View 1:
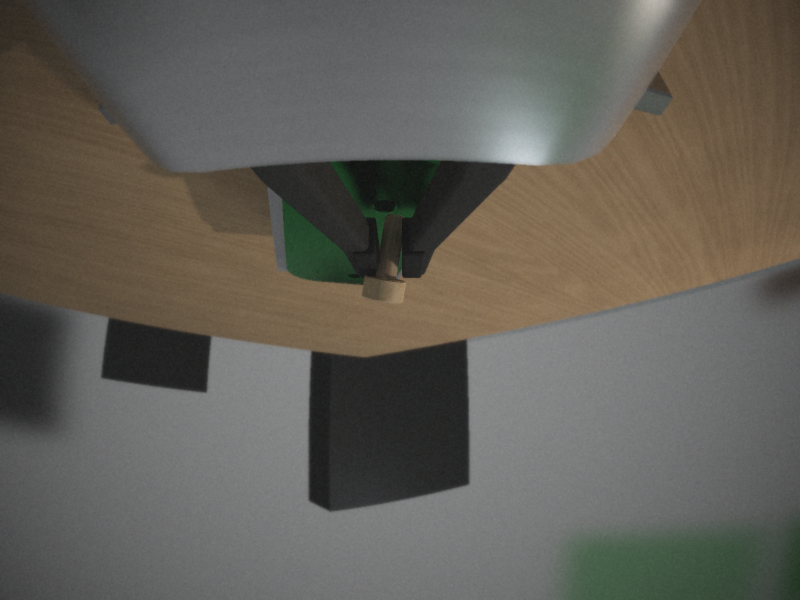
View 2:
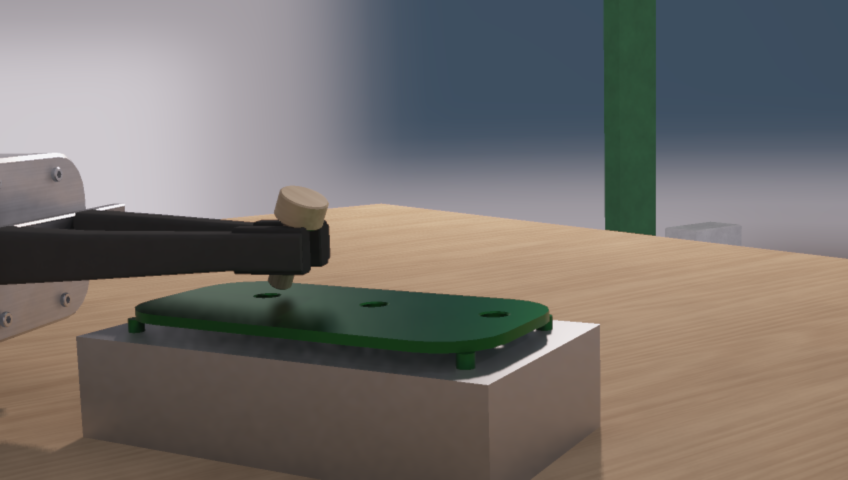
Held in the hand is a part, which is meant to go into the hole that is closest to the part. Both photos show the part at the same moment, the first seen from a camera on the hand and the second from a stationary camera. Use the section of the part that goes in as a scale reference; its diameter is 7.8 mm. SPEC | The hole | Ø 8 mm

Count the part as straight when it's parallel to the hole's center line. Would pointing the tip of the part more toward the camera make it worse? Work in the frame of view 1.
Yes

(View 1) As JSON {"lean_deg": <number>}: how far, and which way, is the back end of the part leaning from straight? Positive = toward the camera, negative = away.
{"lean_deg": -23}

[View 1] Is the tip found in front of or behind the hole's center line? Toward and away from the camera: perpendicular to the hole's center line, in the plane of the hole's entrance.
Behind

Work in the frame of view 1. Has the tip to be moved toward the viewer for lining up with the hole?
Yes
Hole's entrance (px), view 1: [384, 206]
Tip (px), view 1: [396, 215]
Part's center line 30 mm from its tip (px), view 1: [382, 295]
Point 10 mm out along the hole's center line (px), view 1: [384, 230]
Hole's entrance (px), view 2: [267, 295]
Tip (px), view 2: [278, 285]
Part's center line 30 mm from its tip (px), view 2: [303, 200]
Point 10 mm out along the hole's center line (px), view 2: [265, 264]
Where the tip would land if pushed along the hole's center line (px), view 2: [279, 293]
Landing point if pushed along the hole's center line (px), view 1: [396, 209]

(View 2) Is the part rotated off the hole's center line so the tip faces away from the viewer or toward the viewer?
Away

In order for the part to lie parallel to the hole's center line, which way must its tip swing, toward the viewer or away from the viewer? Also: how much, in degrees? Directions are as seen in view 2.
Toward, 18 degrees
